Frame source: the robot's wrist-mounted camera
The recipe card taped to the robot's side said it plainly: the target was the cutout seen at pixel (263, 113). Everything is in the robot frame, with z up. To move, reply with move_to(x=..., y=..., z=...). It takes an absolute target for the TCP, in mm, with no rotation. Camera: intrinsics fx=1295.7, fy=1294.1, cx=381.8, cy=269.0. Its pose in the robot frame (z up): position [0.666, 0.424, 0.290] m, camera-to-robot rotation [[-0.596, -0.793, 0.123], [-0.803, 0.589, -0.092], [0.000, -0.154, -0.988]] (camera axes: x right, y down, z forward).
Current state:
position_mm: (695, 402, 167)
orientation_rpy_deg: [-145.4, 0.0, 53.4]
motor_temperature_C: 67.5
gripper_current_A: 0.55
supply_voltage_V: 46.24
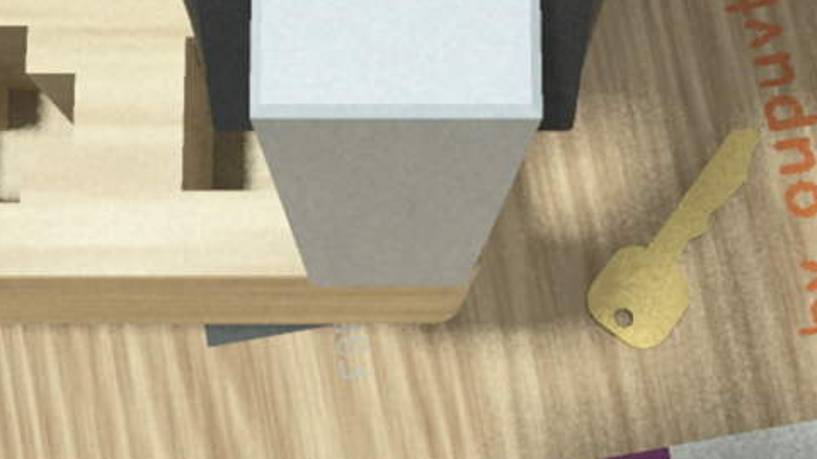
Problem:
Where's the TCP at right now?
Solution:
(695, 402, 167)
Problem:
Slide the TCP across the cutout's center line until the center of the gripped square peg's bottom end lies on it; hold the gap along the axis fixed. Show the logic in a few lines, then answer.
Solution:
Now at (695, 402, 167)
Move by (26, 5, 0)
x: 695 + 26 = 721
y: 402 + 5 = 407
z: 167 + 0 = 167
=> move_to(x=721, y=407, z=167)
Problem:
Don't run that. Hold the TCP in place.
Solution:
move_to(x=695, y=402, z=167)
